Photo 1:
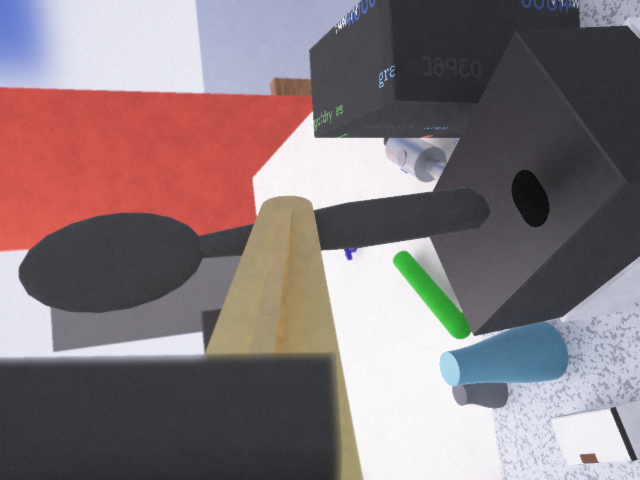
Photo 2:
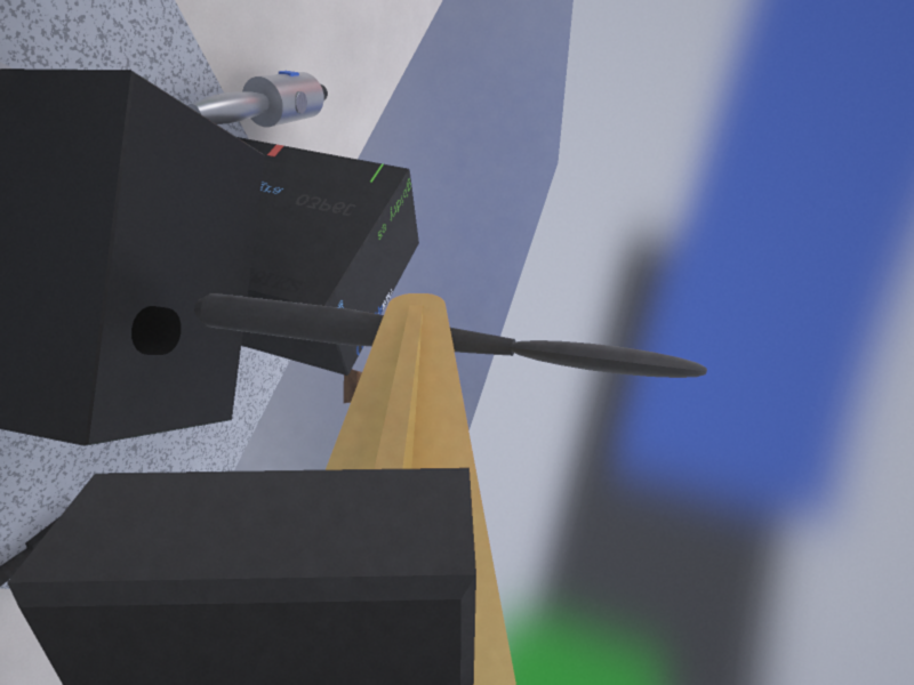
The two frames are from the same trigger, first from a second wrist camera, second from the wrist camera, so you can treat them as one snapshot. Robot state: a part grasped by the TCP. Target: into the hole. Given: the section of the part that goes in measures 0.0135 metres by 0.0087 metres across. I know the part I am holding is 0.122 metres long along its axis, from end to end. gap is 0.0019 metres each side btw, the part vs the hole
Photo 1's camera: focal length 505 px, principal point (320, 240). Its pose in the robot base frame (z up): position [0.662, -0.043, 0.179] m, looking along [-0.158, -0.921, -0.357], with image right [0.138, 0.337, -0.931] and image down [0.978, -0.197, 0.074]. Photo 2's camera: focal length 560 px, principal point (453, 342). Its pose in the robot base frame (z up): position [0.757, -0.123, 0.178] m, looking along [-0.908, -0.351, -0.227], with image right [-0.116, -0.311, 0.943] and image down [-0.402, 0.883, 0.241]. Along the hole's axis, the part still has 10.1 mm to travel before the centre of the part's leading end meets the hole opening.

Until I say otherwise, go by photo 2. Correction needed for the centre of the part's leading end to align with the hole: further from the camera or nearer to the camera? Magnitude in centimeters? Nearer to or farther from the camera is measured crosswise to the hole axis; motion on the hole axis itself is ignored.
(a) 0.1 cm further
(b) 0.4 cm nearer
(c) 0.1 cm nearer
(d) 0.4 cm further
b

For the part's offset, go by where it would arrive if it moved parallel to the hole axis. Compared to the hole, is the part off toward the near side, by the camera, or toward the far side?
Toward the far side, 4 mm.

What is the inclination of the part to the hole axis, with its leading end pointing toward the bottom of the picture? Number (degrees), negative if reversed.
0

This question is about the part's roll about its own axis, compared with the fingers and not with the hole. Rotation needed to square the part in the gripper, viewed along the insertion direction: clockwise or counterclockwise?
Counterclockwise

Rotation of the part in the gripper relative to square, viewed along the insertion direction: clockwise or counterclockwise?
Clockwise

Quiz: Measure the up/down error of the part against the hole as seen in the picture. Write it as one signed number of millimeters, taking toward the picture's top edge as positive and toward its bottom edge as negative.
+7 mm

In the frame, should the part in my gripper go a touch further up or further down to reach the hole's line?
down
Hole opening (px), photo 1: (529, 198)
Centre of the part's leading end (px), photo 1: (482, 206)
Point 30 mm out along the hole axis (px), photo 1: (434, 212)
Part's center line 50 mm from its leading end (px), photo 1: (318, 230)
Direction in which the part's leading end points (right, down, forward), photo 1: [0.96, -0.14, 0.26]
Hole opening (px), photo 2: (157, 330)
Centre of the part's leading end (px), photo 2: (205, 309)
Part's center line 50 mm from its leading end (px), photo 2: (384, 331)
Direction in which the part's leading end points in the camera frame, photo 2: [-0.97, -0.12, 0.23]
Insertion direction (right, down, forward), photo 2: [-0.97, -0.12, 0.23]
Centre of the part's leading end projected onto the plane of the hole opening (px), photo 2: (172, 305)
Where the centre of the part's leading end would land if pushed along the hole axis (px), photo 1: (511, 202)
